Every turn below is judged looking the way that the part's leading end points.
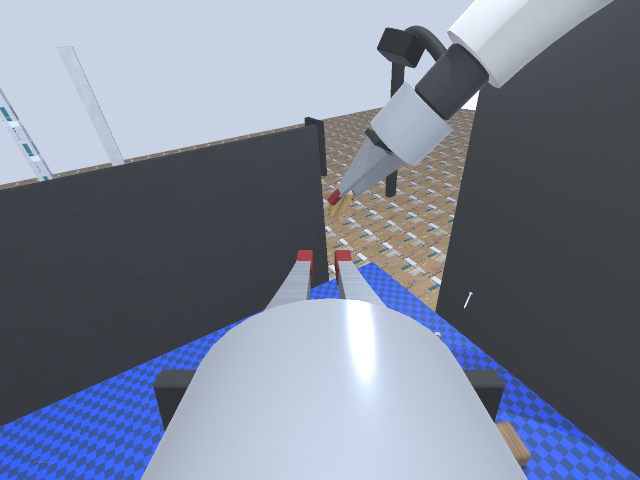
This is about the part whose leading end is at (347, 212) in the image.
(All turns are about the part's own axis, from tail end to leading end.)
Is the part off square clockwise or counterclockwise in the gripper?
Clockwise
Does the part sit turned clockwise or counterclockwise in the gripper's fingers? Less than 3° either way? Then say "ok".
Clockwise
